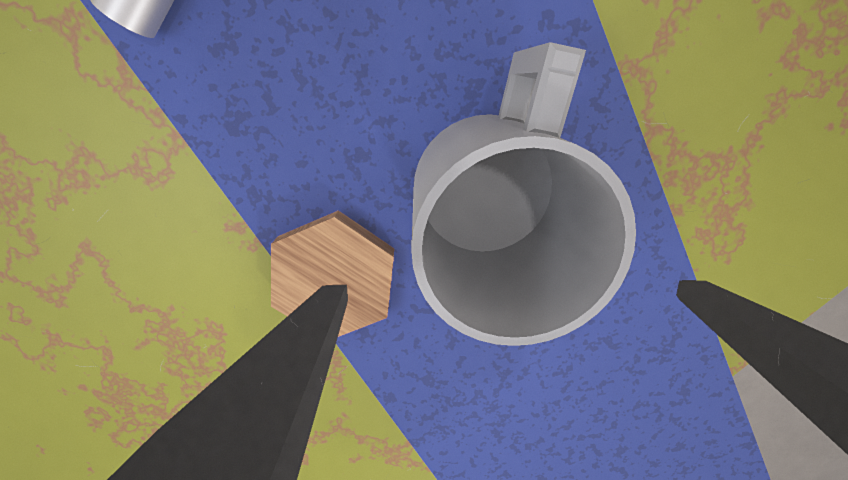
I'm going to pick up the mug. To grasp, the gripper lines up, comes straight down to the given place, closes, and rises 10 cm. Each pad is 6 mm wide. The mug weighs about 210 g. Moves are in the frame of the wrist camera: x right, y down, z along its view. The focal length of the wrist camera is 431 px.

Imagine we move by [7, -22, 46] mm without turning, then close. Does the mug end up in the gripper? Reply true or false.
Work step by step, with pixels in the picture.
Open fingertips: [383, 224] and [628, 221]
Their height above the table: 56 mm
Way in: clear.
The fingers overlap it by 33 mm from their tips.
Width at the pads: 75 mm
Once gripped, the pads press on it head-on.
Weight: about 210 g
Center of mass: [500, 195], 7 mm horizontally from the middle of where it's gripped
The pads can hold that.
Answer: true
